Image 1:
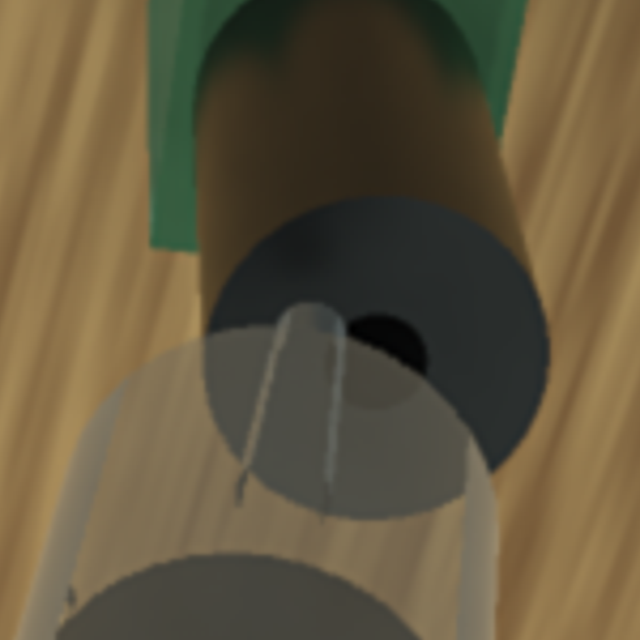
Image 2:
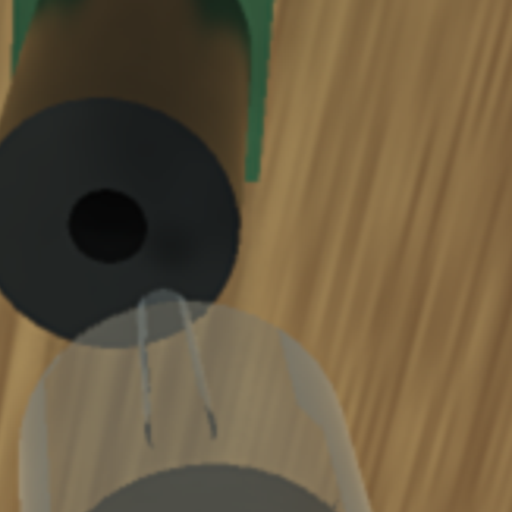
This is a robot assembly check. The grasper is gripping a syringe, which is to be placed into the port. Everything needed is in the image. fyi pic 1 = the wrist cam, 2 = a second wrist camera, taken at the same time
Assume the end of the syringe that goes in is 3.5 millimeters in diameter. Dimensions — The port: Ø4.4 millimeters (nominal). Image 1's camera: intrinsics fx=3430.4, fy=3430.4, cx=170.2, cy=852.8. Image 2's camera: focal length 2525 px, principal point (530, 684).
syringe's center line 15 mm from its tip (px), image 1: (284, 492)
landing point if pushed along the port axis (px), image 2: (167, 279)
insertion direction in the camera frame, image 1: [-0.01, -0.51, 0.86]
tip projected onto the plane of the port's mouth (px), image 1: (305, 289)

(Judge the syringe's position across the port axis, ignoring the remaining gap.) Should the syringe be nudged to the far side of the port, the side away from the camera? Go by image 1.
Yes

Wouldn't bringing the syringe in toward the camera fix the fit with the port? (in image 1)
No
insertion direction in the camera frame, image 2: [-0.07, -0.52, 0.85]
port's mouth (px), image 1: (376, 362)

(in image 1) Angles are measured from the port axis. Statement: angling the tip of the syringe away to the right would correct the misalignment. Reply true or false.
false
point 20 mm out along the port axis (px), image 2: (79, 373)
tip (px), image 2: (162, 313)
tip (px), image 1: (310, 335)
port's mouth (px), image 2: (107, 226)
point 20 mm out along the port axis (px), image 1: (408, 569)
